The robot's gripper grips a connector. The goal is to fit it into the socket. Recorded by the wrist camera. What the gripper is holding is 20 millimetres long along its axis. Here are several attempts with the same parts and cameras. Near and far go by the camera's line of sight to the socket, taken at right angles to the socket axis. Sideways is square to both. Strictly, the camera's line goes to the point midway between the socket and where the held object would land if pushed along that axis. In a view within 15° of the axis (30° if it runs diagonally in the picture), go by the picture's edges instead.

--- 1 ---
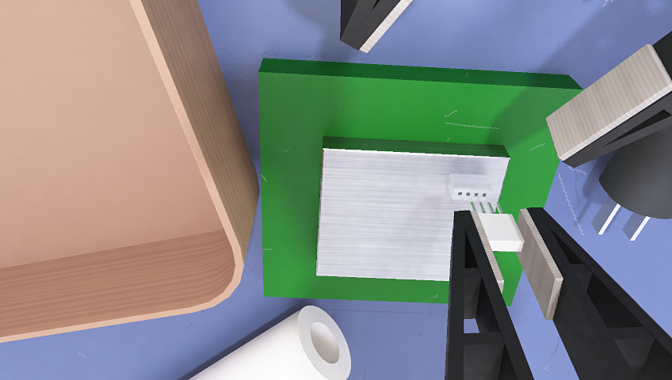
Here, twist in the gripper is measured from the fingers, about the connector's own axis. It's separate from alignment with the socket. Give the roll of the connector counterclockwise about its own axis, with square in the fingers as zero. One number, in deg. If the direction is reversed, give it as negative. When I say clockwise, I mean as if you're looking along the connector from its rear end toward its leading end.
-4
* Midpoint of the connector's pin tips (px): x=484, y=203
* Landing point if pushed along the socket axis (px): x=478, y=189

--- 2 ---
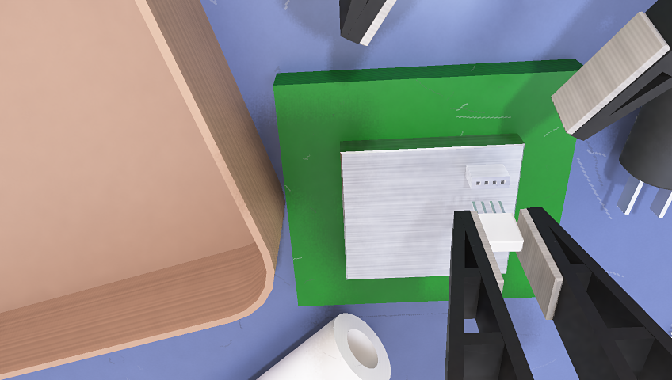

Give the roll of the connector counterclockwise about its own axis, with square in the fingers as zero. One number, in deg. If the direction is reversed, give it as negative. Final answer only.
0
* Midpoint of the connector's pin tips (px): x=486, y=202
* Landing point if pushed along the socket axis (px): x=476, y=182

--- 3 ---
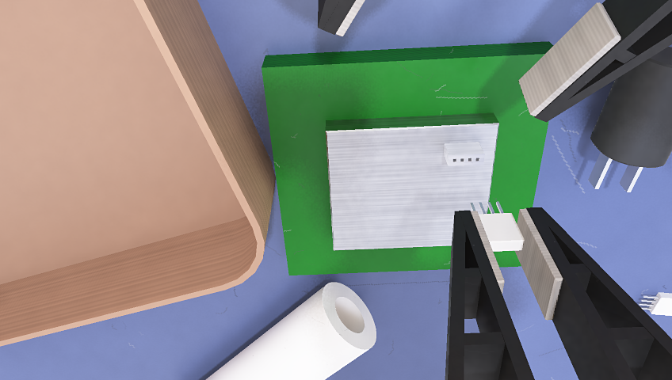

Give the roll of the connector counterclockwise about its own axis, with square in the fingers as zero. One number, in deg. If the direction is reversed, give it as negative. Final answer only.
0
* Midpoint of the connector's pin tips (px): x=484, y=203
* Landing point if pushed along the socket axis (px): x=466, y=160

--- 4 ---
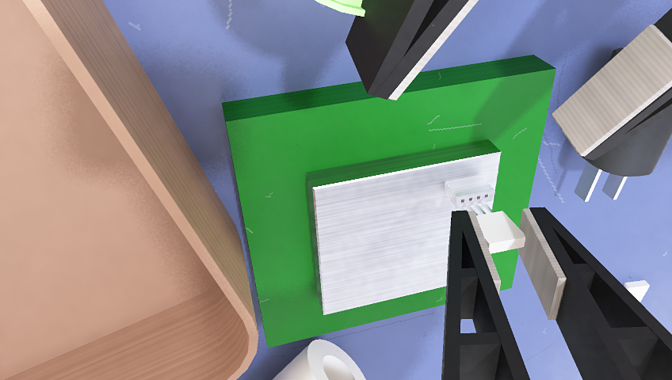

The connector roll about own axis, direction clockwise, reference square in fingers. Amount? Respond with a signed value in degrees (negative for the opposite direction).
3
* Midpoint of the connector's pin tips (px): x=470, y=204
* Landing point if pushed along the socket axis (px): x=468, y=201

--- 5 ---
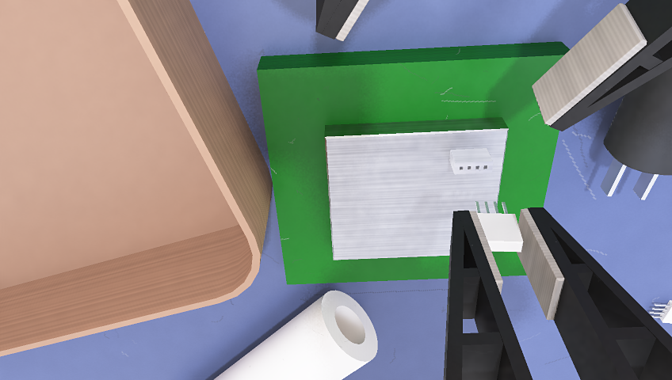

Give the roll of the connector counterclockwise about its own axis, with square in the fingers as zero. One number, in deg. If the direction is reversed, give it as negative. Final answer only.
0
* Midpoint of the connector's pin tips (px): x=490, y=202
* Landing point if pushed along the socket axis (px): x=477, y=173

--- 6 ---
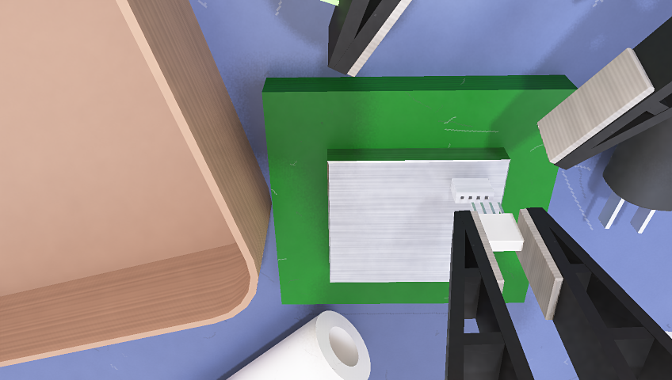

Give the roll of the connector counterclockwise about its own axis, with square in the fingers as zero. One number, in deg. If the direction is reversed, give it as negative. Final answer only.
-2
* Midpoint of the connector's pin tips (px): x=485, y=203
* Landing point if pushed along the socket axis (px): x=477, y=183

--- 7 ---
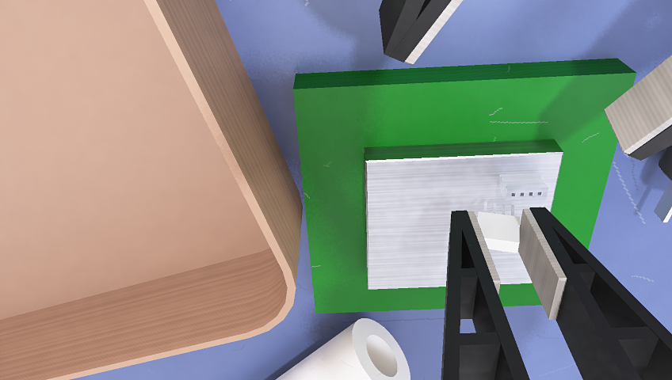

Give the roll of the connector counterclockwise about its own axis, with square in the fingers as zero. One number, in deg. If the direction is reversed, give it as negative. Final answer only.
0
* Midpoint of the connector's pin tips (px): x=499, y=204
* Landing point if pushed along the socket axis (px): x=498, y=201
